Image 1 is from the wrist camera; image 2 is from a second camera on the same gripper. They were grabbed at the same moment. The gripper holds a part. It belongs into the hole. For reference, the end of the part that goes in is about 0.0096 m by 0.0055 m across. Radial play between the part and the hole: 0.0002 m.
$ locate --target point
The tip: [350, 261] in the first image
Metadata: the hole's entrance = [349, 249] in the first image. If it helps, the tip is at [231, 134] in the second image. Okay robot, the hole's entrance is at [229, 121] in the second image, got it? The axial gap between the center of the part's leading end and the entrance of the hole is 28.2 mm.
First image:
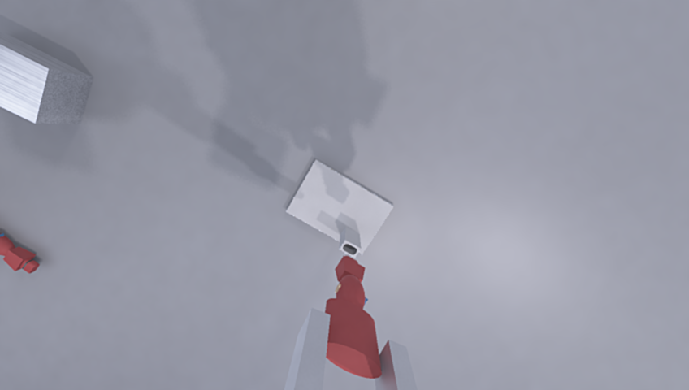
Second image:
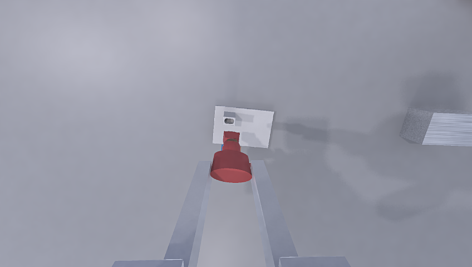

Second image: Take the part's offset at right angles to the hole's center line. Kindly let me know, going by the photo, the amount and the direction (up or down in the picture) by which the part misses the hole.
Down, 5 mm
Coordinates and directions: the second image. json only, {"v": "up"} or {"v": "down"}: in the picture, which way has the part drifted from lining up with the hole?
{"v": "down"}
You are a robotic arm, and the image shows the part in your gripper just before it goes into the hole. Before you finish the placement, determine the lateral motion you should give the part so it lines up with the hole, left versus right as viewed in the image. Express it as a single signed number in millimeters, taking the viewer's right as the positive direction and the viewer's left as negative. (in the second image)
-2 mm
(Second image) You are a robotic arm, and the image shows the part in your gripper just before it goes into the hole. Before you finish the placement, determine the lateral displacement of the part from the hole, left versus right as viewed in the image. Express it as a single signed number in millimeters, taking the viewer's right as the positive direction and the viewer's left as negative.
+2 mm
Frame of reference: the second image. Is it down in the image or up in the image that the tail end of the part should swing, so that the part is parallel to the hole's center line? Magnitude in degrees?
up, 0.4°
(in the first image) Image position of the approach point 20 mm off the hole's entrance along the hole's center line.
[350, 263]
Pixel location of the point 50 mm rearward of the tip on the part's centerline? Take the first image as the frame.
[350, 318]
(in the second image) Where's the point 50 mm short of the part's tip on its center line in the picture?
[231, 158]
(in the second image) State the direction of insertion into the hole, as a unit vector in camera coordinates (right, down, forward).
[-0.03, -0.31, 0.95]
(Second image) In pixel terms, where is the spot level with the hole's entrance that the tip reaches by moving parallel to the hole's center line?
[231, 125]
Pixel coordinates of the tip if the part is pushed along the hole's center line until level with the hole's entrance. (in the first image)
[349, 242]
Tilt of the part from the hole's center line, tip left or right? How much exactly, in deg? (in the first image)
left, 0.4°
